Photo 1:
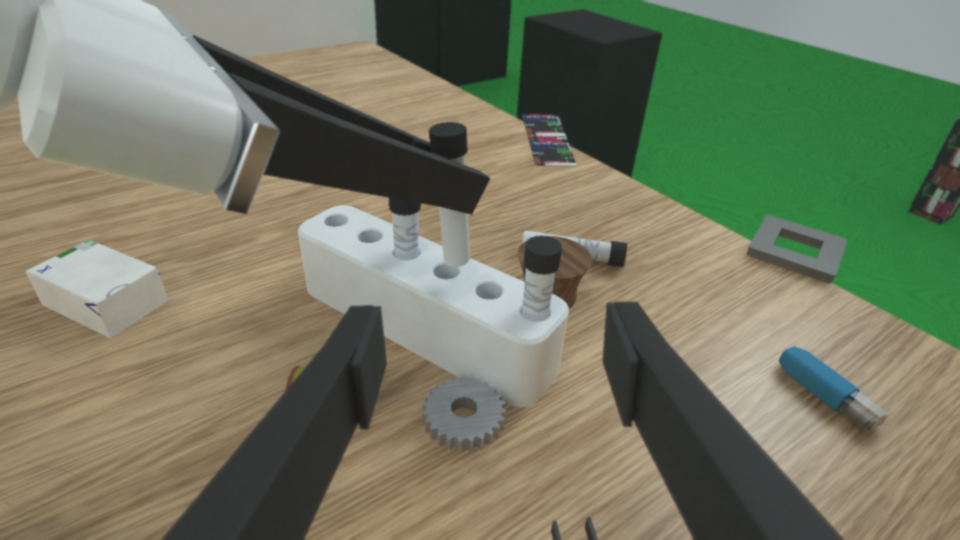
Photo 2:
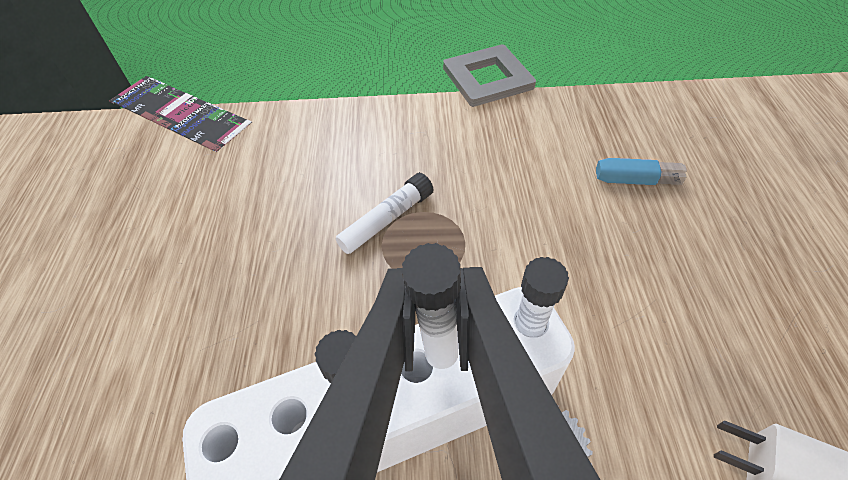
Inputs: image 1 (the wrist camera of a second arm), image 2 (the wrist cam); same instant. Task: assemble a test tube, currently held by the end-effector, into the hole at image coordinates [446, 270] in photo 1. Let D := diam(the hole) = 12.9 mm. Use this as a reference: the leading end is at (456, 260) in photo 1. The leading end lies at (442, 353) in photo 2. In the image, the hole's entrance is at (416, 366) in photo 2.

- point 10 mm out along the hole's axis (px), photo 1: (446, 253)
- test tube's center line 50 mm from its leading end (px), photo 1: (449, 160)
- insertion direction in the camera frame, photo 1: [-0.04, 0.81, 0.59]
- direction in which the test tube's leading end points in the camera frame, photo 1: [0.04, 0.81, 0.58]
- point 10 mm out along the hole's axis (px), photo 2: (415, 355)
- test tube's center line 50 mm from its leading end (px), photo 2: (433, 291)
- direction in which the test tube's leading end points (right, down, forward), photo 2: [0.08, 0.54, 0.84]
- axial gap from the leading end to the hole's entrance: 12 mm
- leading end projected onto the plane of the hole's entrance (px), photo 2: (441, 366)
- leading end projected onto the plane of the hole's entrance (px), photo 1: (456, 281)

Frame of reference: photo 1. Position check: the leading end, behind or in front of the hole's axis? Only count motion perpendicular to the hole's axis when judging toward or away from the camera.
in front

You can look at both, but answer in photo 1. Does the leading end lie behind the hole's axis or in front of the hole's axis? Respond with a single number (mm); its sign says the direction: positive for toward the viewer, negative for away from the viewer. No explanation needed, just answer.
9

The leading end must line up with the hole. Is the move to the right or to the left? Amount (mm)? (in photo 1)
left, 5 mm

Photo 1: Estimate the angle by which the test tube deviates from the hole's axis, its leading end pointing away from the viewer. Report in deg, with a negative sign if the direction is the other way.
-1

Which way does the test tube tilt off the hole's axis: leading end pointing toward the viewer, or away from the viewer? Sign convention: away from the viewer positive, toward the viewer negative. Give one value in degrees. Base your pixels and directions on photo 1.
-1

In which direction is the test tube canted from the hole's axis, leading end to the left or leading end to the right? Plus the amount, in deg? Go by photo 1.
right, 5°

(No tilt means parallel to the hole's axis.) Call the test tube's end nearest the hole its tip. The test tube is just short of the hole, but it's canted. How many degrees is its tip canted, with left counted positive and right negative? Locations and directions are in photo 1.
-5°

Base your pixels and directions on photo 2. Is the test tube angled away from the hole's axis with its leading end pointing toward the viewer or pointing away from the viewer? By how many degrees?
away, 3°
